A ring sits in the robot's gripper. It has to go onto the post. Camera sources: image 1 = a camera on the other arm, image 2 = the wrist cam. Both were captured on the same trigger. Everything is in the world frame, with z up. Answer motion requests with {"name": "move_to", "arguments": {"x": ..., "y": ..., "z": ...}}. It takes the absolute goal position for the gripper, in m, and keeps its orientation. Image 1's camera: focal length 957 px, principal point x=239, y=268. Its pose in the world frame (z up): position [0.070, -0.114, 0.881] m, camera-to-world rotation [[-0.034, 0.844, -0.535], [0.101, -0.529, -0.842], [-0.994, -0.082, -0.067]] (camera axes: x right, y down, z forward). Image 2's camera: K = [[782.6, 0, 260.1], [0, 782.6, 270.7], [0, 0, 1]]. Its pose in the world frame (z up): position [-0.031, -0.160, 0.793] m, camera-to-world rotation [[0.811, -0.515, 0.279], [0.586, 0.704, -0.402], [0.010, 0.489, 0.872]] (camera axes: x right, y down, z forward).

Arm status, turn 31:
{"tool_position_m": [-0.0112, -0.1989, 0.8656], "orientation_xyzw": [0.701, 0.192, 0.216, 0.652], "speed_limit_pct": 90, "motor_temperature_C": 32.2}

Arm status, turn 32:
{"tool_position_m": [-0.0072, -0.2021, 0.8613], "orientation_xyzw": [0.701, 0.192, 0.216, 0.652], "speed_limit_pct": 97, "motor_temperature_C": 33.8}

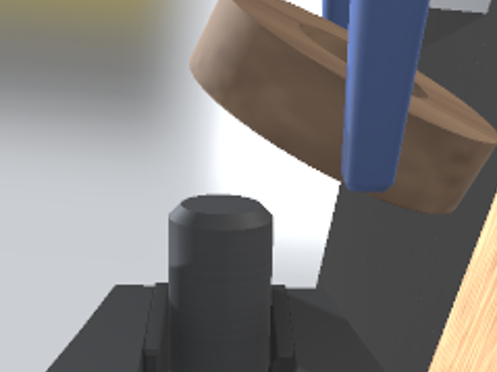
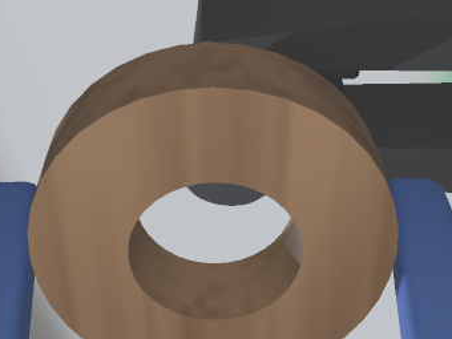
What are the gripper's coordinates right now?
[-0.0072, -0.2021, 0.8613]
